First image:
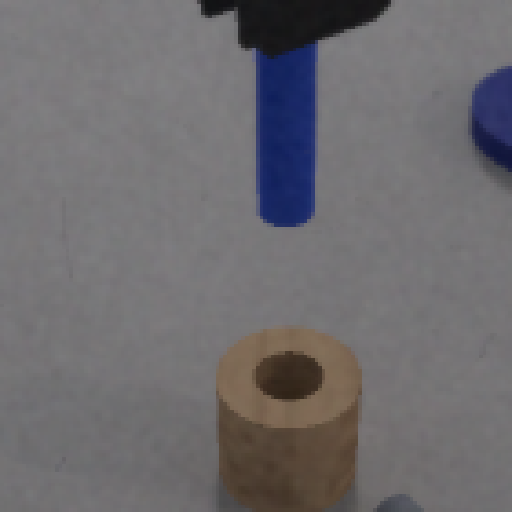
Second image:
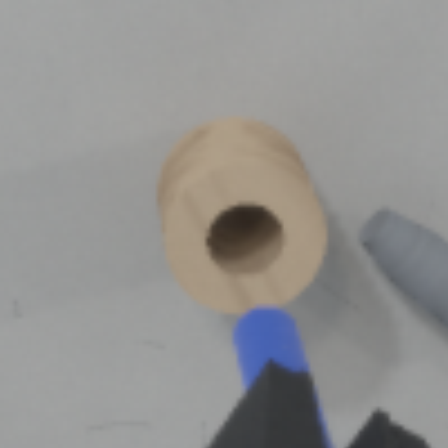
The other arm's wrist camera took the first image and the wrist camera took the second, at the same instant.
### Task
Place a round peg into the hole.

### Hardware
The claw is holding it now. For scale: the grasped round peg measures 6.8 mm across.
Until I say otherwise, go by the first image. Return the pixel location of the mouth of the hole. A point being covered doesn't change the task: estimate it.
[289, 375]

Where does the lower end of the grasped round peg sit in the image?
[285, 209]

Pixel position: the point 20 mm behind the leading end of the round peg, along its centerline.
[286, 63]

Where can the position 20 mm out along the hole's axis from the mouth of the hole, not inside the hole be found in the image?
[290, 257]

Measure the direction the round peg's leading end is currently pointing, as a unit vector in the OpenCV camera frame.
[0.04, 0.83, 0.56]

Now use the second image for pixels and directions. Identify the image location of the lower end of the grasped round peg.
[265, 336]

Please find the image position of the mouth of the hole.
[245, 240]

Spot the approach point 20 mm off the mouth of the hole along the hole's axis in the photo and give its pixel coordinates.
[263, 307]

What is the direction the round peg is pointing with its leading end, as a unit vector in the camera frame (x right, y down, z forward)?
[-0.04, -0.44, 0.90]

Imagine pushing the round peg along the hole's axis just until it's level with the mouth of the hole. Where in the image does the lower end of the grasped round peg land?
[241, 241]

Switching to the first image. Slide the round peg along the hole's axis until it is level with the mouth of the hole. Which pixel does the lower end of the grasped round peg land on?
[284, 375]

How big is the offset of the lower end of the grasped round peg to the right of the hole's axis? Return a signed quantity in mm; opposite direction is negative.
-0.5
